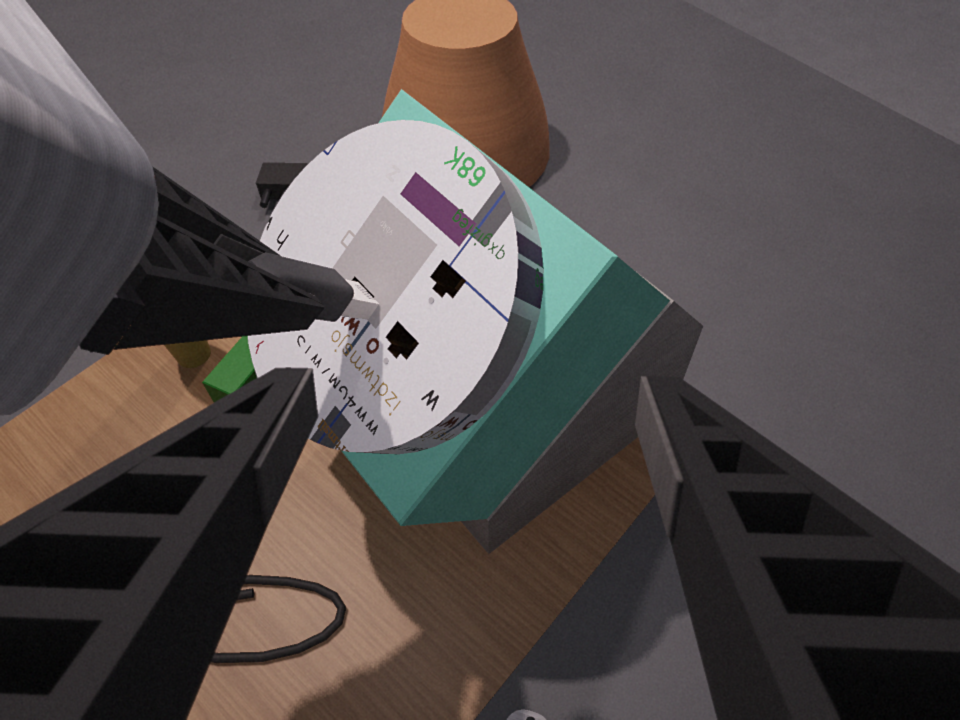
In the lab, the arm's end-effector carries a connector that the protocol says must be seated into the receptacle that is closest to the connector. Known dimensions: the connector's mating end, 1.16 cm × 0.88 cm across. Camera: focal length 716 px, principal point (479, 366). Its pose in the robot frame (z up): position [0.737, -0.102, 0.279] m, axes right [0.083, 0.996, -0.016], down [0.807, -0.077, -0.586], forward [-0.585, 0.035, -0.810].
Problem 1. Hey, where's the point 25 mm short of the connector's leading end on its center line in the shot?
(311, 291)
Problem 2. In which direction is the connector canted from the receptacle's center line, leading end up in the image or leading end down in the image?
Up
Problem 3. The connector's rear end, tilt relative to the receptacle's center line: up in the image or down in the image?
Down
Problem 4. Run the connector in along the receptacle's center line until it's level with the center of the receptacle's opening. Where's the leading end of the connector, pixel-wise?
(365, 301)
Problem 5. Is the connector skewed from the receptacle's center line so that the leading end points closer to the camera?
No
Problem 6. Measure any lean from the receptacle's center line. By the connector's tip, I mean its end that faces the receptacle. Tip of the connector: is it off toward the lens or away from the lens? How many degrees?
Away from the lens, 4°
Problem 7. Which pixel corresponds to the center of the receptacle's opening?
(358, 294)
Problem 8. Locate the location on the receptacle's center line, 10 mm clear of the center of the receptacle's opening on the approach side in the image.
(338, 287)
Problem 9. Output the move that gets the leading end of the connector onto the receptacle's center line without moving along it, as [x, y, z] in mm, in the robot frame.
[-3.3, -2.2, 0.0]
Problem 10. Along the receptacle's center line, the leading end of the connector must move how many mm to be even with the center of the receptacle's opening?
0.9 mm
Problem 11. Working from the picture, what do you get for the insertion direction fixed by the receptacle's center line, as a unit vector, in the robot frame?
[-0.35, 0.51, -0.79]
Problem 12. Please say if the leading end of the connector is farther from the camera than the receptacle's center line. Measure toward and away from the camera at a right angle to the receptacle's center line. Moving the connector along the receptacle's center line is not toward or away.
No
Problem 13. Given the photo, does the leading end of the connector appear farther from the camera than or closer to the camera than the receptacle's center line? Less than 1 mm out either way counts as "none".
Closer
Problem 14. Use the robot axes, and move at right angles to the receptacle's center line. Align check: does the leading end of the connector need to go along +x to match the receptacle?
No
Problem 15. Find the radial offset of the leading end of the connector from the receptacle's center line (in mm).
4.0 mm
